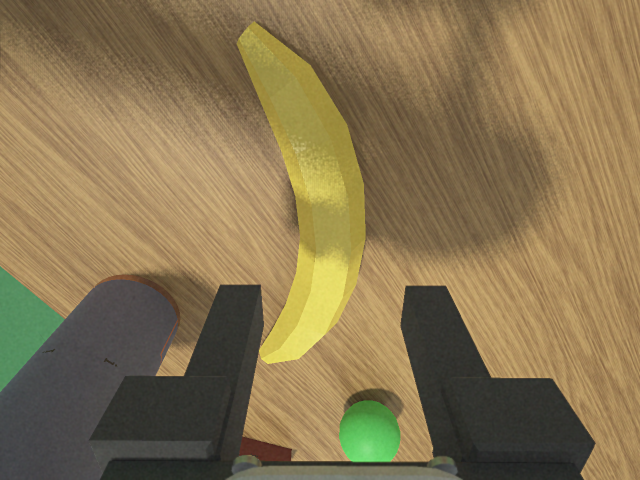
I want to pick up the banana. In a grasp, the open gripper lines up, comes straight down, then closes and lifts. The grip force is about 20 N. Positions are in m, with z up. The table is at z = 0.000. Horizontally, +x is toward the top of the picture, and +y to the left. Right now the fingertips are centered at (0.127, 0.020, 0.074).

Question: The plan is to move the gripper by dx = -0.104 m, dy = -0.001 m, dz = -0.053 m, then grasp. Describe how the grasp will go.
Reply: The fingers miss it, and close on air.

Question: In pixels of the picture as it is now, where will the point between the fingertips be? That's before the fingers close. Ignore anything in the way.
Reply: (328, 390)

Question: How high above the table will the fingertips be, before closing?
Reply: 0.021 m
